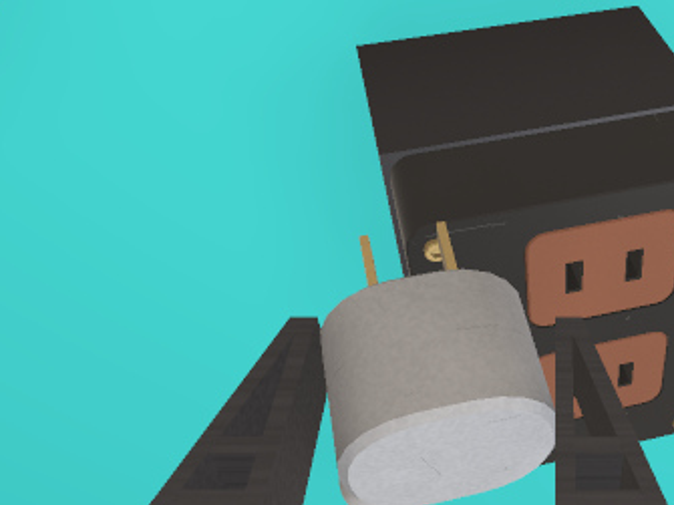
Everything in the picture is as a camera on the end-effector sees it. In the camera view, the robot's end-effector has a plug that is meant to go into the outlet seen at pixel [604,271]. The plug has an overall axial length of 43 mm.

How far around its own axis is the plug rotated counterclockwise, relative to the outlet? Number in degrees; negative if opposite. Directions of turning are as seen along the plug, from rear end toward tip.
-1
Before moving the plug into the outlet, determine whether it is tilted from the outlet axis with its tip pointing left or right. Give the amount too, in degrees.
Right, 1°
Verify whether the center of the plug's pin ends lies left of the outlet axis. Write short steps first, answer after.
Tip at [404, 240], outlet at [604, 271]
Gap along the axis ≈ 7.0 mm
Pushed straight in, it lands at [398, 214]
Its miss has a component of 174.0 px left
Scale that way ≈ 5.31 px/mm
Offset = 174.0 / 5.31 = 32.8 mm
So: Yes
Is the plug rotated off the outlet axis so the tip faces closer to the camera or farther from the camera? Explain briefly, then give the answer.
If it were straight, the plug would be seen about 40° from end-on
It's seen about 47° from end-on
Its rear end leans 47 - 40 = 7° farther from the camera, so its tip points closer to the camera
So: Closer
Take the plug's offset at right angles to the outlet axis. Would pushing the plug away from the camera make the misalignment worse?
No
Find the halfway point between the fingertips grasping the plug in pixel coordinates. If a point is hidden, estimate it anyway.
[440, 343]
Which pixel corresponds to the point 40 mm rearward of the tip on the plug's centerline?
[450, 445]
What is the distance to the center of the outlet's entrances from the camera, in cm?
16.6 cm
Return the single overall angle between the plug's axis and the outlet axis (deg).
7°
